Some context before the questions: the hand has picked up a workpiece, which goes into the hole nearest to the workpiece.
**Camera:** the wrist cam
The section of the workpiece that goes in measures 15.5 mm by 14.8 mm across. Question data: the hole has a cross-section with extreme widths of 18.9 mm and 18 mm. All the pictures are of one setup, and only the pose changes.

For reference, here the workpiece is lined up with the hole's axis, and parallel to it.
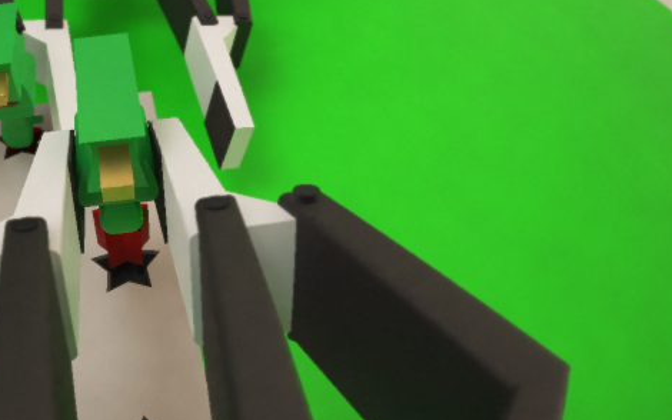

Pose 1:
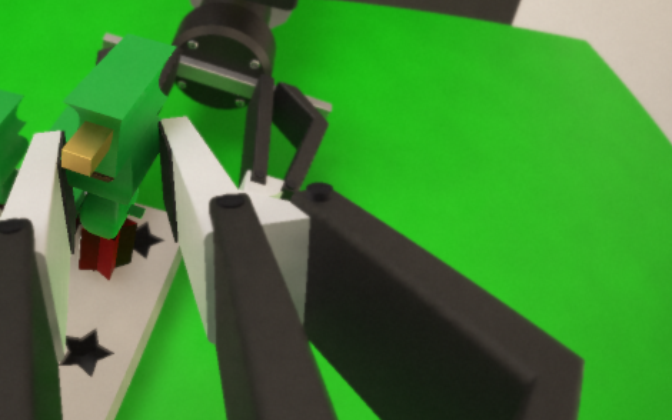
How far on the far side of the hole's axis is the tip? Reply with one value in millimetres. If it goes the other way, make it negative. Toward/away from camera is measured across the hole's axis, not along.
-4.6

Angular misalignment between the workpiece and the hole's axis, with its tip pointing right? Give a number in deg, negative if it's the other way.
-5.2

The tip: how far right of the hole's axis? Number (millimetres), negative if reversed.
+7.4
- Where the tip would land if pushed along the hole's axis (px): (104, 361)
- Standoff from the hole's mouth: 62.9 mm

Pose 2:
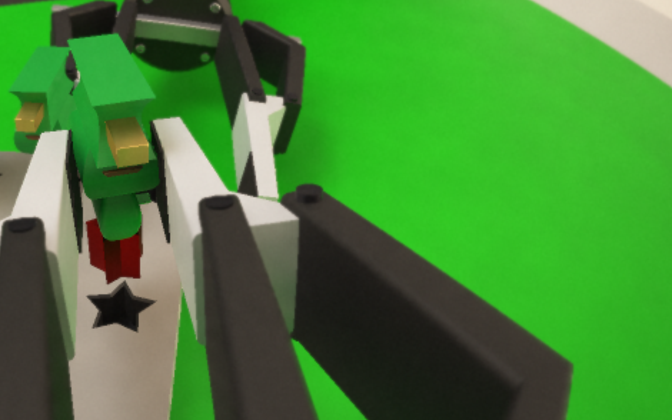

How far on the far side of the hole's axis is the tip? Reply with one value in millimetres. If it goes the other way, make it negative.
+2.6

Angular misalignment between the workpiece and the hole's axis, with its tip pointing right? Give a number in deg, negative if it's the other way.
0.0

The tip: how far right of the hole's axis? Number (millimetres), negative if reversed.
+0.5
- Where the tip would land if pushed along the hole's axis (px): (120, 300)
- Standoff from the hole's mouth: 14.7 mm

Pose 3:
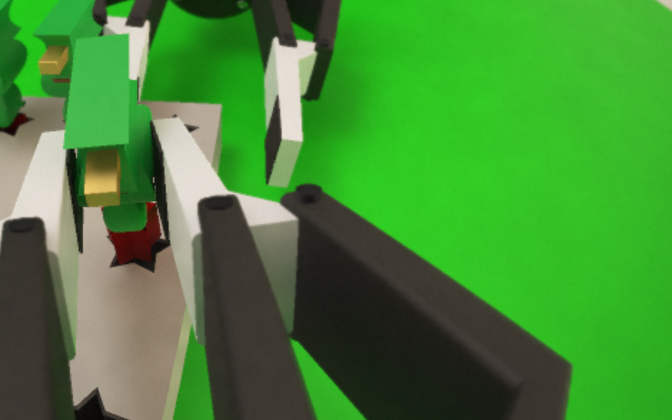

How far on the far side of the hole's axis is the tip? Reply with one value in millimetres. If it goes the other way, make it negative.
-2.1

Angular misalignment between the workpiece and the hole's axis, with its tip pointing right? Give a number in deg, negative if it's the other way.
+3.3

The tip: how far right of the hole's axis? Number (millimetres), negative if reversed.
-0.6
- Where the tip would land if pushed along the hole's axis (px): (136, 252)
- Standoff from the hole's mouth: 3.1 mm

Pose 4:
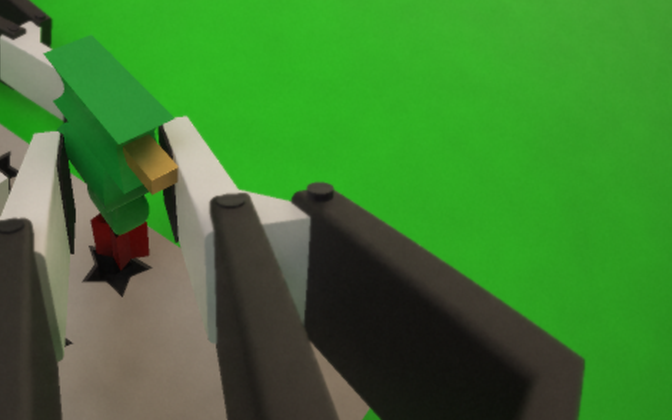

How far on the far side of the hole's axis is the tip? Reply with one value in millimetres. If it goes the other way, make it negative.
+1.0

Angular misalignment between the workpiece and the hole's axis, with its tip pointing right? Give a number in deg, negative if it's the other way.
+0.3

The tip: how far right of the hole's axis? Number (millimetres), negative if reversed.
+3.2
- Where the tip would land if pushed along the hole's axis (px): (125, 261)
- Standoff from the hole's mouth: 6.9 mm

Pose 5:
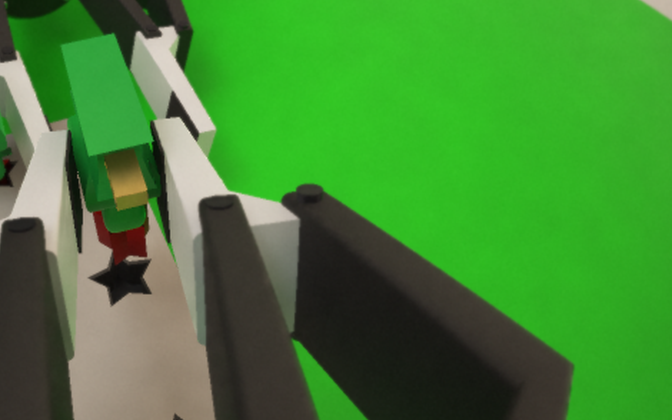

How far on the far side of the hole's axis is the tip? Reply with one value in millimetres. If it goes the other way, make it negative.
+0.3

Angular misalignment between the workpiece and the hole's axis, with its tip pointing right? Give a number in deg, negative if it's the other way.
+1.3

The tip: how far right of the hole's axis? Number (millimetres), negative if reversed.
+2.2
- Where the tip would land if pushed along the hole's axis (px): (129, 275)
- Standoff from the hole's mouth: 17.6 mm
